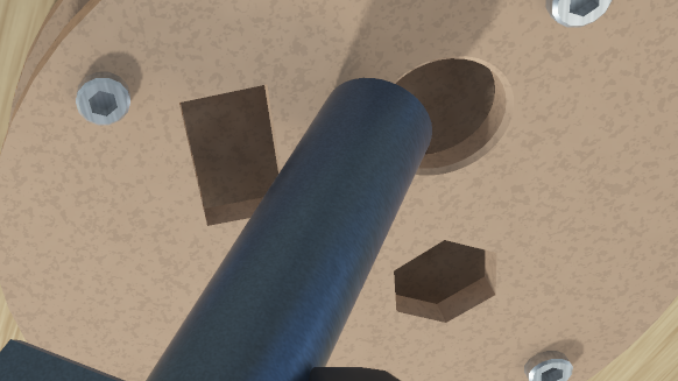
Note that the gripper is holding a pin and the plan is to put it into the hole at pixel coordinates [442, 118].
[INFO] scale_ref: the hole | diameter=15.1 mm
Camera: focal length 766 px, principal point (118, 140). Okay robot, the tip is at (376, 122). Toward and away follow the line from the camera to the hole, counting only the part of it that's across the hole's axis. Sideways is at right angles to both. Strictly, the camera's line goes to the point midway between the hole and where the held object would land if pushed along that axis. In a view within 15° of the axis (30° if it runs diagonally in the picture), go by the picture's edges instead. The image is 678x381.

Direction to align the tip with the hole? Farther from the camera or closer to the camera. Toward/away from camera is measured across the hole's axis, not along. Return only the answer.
Farther
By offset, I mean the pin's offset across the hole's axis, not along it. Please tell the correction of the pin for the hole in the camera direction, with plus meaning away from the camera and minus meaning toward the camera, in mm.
+7 mm
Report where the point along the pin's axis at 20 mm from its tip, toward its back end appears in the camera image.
(309, 243)
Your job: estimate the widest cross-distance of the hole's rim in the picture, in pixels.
137
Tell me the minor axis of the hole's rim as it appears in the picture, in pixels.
103
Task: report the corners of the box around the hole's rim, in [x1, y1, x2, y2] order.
[377, 61, 508, 170]
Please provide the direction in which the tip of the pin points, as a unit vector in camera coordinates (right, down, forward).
[0.53, -0.59, 0.61]
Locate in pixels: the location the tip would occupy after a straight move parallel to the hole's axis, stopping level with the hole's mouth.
(365, 103)
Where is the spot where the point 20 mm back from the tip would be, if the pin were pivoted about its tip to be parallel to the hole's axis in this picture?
(439, 237)
